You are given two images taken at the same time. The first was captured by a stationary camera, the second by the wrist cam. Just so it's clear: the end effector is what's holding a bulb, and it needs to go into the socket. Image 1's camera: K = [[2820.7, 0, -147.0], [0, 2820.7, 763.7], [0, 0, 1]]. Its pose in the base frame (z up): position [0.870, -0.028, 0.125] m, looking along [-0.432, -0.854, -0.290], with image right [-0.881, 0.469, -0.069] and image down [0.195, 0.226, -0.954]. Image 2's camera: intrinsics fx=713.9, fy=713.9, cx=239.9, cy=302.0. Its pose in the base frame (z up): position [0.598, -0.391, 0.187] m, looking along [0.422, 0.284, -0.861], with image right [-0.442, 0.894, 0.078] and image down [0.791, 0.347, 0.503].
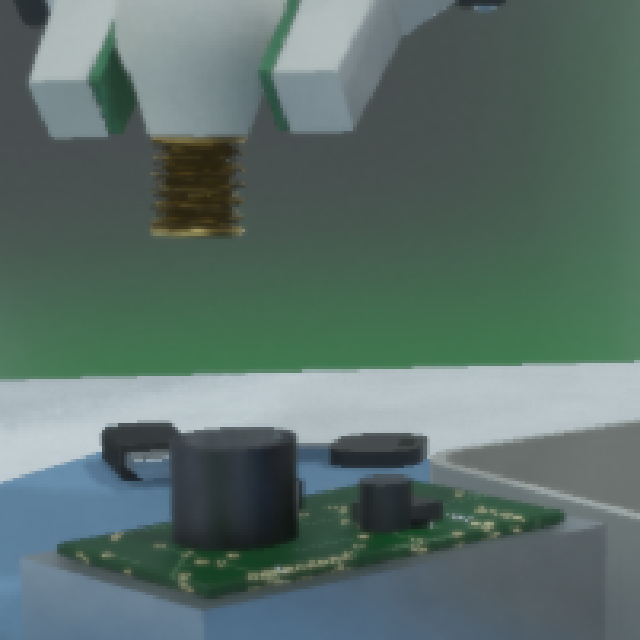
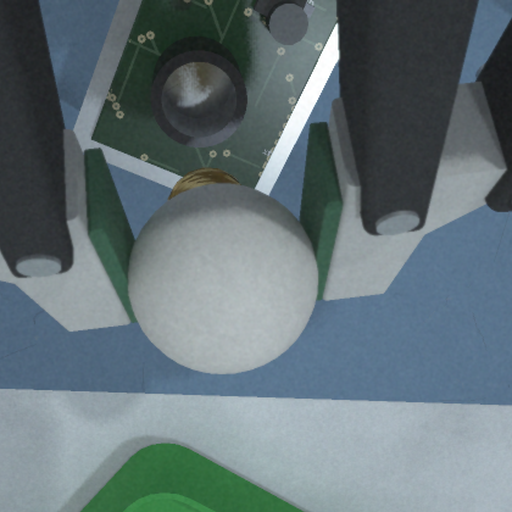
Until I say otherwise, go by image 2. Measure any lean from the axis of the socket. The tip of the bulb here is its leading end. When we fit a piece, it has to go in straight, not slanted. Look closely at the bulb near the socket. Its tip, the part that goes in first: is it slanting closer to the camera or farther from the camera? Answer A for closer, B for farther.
B

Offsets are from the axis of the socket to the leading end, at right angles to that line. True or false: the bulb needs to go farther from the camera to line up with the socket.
False

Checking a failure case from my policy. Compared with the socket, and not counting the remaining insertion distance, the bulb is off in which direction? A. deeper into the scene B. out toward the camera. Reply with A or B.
A

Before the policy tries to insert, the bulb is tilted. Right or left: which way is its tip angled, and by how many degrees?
Left, 2 degrees

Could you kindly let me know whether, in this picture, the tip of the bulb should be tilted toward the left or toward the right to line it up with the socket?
The tip should be tilted toward the right.
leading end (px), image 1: (195, 234)
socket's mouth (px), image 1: (232, 438)
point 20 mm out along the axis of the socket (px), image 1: (228, 303)
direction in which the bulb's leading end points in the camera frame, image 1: [0.00, 0.97, 0.25]
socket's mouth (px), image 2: (199, 100)
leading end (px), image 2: (208, 206)
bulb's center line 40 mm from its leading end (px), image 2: (230, 316)
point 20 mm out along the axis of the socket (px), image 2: (202, 130)
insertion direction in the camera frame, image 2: [-0.08, -0.50, 0.86]
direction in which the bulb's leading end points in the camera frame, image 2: [-0.11, -0.44, 0.89]
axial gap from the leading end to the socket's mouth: 31.4 mm
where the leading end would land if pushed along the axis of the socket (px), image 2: (202, 147)
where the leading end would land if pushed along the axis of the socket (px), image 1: (203, 450)
